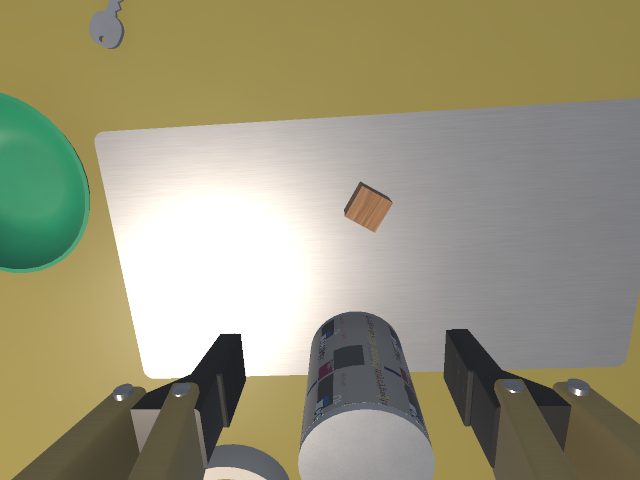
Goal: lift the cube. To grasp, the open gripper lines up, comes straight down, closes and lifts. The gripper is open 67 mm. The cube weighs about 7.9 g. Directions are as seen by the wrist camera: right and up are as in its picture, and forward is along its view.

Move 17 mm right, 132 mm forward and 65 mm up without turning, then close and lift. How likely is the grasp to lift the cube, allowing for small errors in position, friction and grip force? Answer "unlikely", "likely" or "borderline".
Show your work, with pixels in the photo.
Open fingertips: [306, 202] and [405, 198]
Their height above the table: 17 mm
Way in: clear.
The fingers overlap it by 6 mm from their tips.
Width at the pads: 29 mm
Once gripped, the pads press on it about 5° from head-on.
Weight: about 7.9 g
Center of mass: [367, 206], 5 mm horizontally from the middle of where it's gripped
The pads can hold that.
Answer: likely

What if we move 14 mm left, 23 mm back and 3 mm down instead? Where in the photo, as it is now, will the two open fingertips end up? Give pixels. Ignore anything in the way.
[178, 391] and [421, 388]

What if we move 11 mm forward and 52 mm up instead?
[249, 206] and [434, 200]

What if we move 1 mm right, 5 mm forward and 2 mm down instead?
[250, 358] and [443, 355]

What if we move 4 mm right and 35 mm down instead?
[254, 460] and [455, 460]

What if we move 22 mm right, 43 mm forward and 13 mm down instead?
[311, 356] and [462, 353]

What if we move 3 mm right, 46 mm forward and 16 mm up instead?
[270, 290] and [417, 287]

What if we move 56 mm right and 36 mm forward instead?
[390, 331] and [549, 328]

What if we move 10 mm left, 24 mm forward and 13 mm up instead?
[231, 306] and [399, 303]
